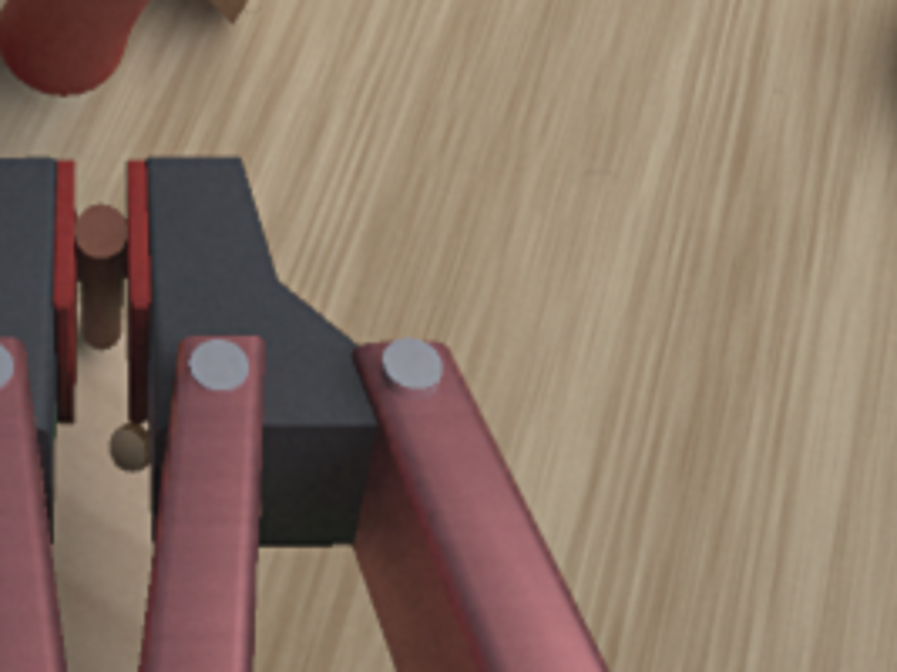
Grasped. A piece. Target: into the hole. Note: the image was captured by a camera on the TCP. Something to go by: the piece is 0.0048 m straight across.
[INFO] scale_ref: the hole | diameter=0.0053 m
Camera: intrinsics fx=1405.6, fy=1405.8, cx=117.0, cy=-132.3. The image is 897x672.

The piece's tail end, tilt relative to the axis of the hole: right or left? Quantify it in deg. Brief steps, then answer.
Tip at [101, 329]
30 mm back along its center line: [101, 271]
If it were straight, that would be at [150, 273]
The difference has a component of 48.1 px left
At about 9.97 px/mm, that's 48.1 / 9.97 = 4.8 mm
Its tail end leans asin(4.8 / 30) = 9° that way, so its tip points right
Answer: 9 degrees left
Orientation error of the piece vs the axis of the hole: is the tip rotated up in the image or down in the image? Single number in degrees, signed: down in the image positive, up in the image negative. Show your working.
Tip at [101, 329]
30 mm back along its center line: [101, 271]
If it were straight, that would be at [150, 273]
The difference has a component of 1.0 px up in the image
At about 10.28 px/mm, that's 1.0 / 10.28 = 0.1 mm
Its tail end leans asin(0.1 / 30) = 0° that way
Answer: 0
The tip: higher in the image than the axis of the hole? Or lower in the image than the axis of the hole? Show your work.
Tip at [101, 329], hole at [131, 447]
Gap along the axis ≈ 1.4 mm
Pushed straight in, it lands at [99, 331]
Its miss has a component of 115.5 px up in the image
Scale that way ≈ 9.07 px/mm
Offset = 115.5 / 9.07 = 12.7 mm
Answer: higher
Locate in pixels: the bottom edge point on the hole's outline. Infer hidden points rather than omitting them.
[131, 472]
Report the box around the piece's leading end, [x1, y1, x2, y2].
[81, 308, 122, 350]
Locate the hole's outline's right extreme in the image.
[154, 448]
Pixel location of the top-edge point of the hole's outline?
[131, 423]
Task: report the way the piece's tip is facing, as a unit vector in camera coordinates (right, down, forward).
[-0.01, 0.48, 0.88]
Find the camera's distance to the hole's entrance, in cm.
17.4 cm
